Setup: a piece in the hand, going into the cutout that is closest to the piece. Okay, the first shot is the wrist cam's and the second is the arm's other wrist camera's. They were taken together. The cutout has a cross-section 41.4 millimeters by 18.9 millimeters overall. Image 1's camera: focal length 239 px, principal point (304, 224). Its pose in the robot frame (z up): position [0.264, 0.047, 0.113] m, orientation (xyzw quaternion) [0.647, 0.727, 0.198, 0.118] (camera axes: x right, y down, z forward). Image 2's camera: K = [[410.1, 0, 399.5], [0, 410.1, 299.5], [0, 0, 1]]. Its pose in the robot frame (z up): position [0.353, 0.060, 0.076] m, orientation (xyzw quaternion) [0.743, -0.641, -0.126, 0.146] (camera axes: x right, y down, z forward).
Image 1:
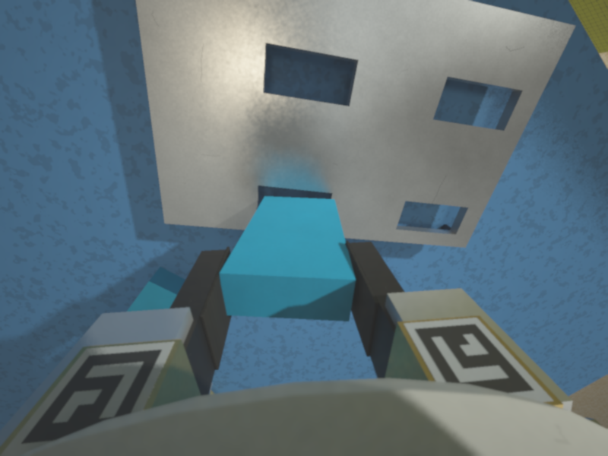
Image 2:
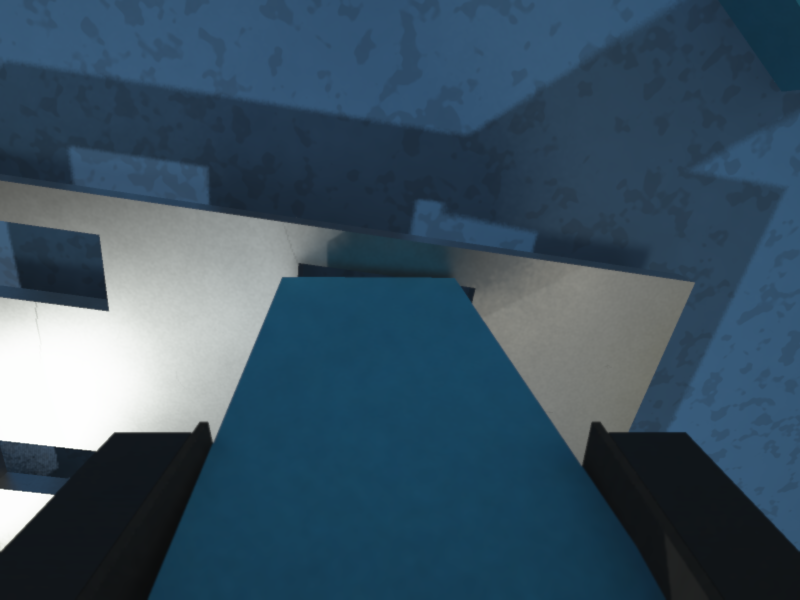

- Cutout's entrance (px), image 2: (382, 312)
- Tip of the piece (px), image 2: (370, 309)
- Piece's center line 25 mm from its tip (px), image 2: (377, 370)
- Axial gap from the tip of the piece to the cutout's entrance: 3.5 mm

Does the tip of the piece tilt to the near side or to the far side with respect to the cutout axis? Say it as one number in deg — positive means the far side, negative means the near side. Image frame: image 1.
2

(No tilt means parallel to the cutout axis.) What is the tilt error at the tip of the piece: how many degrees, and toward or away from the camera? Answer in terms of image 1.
2° away from the camera
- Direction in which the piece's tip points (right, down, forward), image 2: [-0.12, -0.40, 0.91]

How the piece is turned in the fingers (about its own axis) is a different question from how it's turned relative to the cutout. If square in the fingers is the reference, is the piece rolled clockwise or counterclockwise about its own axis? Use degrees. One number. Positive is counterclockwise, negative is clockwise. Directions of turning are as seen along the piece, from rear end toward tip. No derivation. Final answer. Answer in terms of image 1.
-3

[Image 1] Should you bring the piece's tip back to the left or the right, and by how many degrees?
The left, 6°

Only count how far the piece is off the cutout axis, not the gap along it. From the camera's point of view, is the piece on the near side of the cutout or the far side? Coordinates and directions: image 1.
The far side.

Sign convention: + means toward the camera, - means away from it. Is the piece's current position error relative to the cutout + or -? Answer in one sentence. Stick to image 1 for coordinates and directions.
The error is -.
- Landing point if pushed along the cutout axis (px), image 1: (298, 208)
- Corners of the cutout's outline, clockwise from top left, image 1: (257, 185), (332, 193), (326, 223), (256, 217)
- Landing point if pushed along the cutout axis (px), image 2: (371, 303)
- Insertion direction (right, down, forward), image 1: [-0.08, -0.44, 0.89]

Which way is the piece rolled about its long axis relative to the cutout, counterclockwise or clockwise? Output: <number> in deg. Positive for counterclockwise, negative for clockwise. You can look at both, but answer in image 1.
6

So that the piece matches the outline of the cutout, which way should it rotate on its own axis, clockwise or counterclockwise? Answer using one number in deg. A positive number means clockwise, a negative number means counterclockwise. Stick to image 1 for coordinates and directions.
6

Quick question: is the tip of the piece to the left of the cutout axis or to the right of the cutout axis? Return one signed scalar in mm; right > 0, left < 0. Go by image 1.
2.5
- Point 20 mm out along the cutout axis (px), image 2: (378, 354)
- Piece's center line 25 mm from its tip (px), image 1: (296, 231)
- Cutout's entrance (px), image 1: (293, 205)
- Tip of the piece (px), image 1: (299, 211)
